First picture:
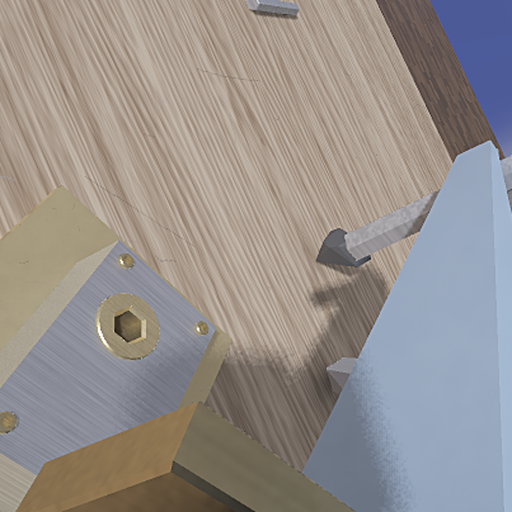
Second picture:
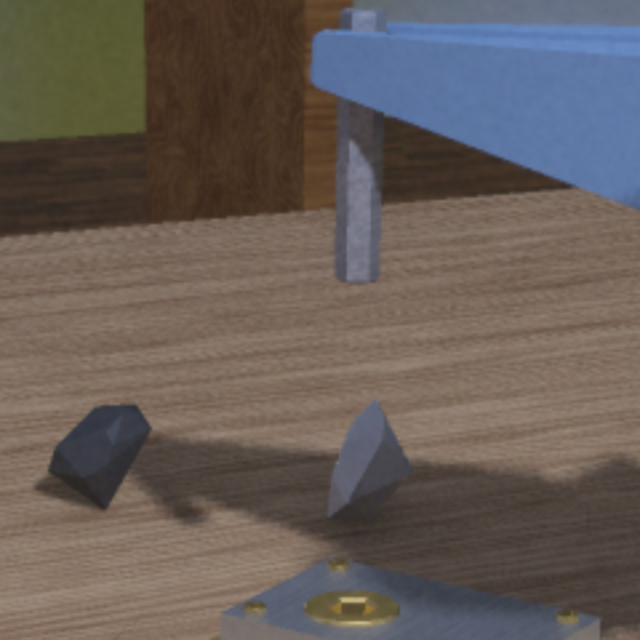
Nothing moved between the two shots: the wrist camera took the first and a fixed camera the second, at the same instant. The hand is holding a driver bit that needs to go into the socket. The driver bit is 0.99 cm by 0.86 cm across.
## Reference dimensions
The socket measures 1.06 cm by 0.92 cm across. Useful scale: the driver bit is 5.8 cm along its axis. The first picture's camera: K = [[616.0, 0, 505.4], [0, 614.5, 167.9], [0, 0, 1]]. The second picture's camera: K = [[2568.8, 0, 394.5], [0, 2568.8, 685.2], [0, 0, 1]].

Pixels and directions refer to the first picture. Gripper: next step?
Twist the driver bit 3.5° clockwise, as seen from its rear end. Move the driver bit 8 mm up in the image and 15 mm closer to the camera. Then slide it straight in.
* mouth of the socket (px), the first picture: (130, 325)
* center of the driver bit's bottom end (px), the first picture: (352, 246)
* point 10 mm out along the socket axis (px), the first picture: (155, 312)
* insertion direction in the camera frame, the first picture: [-0.88, 0.43, 0.20]
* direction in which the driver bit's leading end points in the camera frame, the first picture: [-0.89, 0.42, 0.19]
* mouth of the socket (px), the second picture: (352, 605)
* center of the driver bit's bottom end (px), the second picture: (356, 279)
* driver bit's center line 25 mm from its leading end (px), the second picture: (359, 165)
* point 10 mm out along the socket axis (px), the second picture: (353, 563)
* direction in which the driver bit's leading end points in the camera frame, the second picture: [-0.03, 0.93, 0.36]
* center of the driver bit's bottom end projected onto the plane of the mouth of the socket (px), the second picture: (352, 580)
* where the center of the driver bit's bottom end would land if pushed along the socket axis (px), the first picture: (176, 332)
